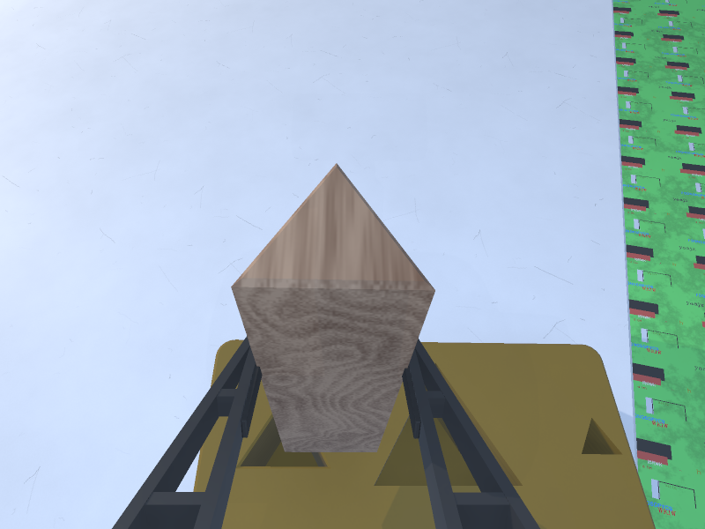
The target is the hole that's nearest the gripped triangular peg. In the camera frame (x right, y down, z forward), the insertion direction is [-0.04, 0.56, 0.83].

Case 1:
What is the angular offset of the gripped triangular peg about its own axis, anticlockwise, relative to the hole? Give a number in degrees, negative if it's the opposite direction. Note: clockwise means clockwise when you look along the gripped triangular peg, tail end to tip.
0
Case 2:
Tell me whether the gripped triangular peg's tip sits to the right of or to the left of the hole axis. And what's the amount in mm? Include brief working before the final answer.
Tip at [331, 426], hole at [285, 439]
Gap along the axis ≈ 16.9 mm
Pushed straight in, it lands at [331, 436]
Its miss has a component of 45.4 px to the right
Scale that way ≈ 2.25 px/mm
Offset = 45.4 / 2.25 = 20.2 mm
Answer: Right, 20.2 mm
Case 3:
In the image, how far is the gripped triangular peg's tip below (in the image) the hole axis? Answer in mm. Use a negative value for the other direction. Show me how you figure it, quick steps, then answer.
Tip at [331, 426], hole at [285, 439]
Gap along the axis ≈ 16.9 mm
Pushed straight in, it lands at [331, 436]
Its miss has a component of 3.9 px toward the top of the picture
Scale that way ≈ 2.32 px/mm
Offset = 3.9 / 2.32 = 1.7 mm
Answer: -1.7
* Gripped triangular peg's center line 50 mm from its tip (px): [332, 384]
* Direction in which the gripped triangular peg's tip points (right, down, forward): [-0.04, 0.56, 0.83]
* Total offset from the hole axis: 20.3 mm
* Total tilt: 0°
